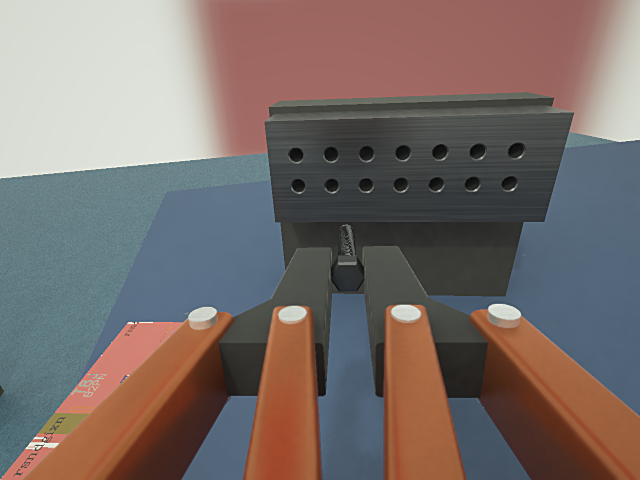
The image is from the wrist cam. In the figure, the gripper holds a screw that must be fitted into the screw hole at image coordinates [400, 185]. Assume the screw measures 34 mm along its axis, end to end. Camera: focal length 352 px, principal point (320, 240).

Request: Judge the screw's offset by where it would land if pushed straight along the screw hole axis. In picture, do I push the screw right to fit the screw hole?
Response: Yes
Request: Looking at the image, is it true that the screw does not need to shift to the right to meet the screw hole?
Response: No
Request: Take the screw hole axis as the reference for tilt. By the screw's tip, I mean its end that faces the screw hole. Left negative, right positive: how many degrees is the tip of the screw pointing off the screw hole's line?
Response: -3°
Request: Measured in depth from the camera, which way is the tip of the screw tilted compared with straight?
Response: Away from the camera
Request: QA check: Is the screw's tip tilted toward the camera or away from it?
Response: The tip is tilted 7° away from the camera.
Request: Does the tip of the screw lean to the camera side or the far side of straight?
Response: It leans to the far side, by 7°.
